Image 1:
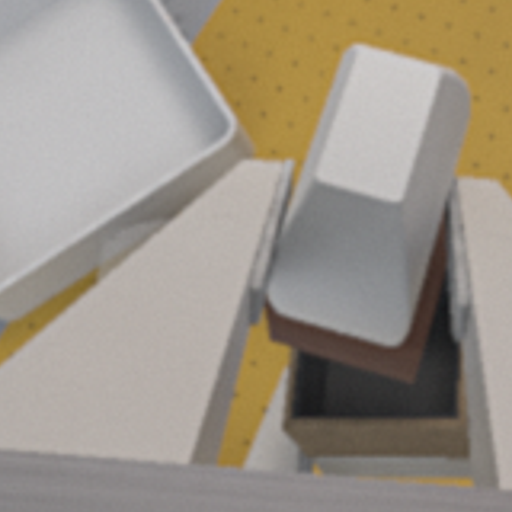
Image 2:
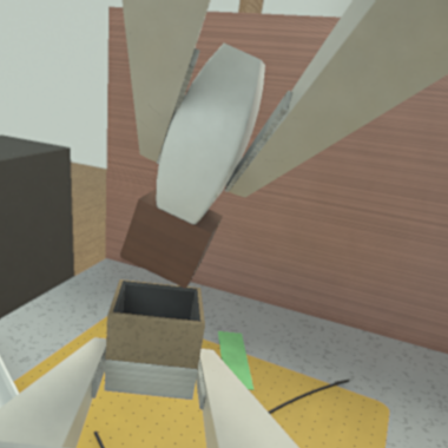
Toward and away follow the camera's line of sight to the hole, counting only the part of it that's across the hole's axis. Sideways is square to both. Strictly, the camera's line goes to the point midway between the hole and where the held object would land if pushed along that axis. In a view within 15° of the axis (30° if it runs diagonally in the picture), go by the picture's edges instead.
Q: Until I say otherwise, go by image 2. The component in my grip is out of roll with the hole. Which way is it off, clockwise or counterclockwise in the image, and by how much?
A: Clockwise, by 13°.
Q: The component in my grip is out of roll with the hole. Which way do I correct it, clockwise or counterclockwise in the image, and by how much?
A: Counterclockwise, by 13°.
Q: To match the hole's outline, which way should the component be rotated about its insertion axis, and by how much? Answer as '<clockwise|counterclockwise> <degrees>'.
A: counterclockwise 13
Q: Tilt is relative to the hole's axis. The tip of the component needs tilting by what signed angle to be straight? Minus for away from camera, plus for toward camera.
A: +5°
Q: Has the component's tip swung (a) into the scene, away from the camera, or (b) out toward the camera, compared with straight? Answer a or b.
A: a
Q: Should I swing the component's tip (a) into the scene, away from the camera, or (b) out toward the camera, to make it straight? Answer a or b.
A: b
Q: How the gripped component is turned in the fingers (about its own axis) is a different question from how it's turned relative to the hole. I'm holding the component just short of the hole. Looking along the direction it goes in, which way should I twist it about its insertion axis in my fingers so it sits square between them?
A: Counterclockwise
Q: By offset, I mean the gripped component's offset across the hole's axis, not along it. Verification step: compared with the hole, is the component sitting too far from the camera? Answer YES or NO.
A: YES
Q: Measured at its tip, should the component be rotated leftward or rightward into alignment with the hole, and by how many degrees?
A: Rightward, 15°
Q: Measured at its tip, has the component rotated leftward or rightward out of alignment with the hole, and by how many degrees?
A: Leftward, 15°
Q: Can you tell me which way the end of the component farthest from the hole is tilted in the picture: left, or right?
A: Right
